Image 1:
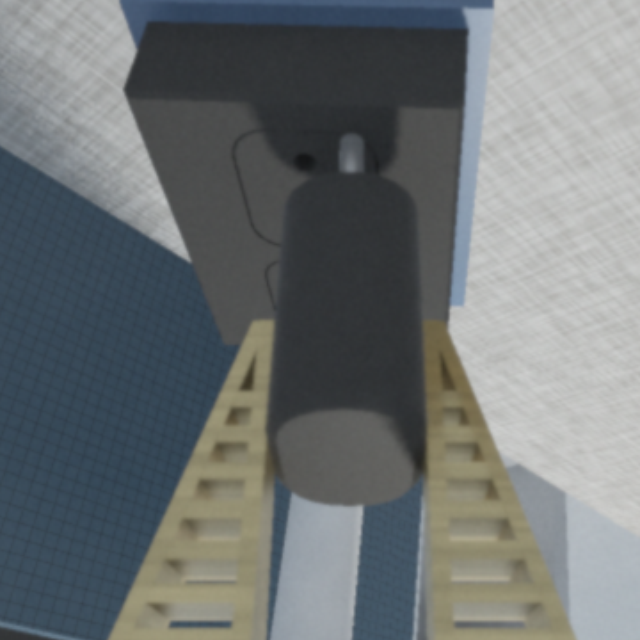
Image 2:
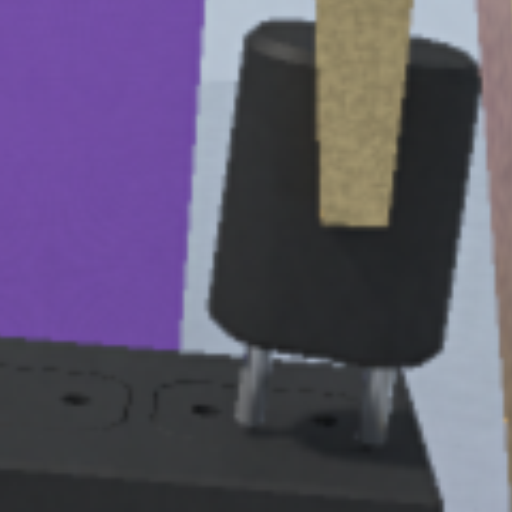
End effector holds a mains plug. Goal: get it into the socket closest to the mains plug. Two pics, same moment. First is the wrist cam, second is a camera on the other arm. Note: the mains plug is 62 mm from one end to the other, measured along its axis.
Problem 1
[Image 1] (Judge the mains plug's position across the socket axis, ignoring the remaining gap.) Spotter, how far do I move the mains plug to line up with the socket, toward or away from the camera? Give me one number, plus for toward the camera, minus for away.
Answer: -8.3 mm
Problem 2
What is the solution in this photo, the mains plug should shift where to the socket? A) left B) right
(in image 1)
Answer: A
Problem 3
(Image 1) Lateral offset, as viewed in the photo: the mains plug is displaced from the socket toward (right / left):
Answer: Right
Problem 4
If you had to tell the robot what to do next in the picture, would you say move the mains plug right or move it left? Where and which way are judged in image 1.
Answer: I'd say move it left.
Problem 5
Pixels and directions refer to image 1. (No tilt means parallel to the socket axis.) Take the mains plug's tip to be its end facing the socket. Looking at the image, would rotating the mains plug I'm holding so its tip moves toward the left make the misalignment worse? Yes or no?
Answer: Yes
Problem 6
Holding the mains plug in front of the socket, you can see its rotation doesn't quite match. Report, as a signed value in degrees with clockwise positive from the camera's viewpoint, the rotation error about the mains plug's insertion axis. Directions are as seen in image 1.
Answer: +2 degrees
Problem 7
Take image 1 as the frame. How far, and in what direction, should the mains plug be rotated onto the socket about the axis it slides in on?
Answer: 2 degrees counterclockwise
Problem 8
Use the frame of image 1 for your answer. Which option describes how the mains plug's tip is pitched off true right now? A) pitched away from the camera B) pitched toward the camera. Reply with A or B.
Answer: A
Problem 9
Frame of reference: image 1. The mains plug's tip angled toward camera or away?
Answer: away
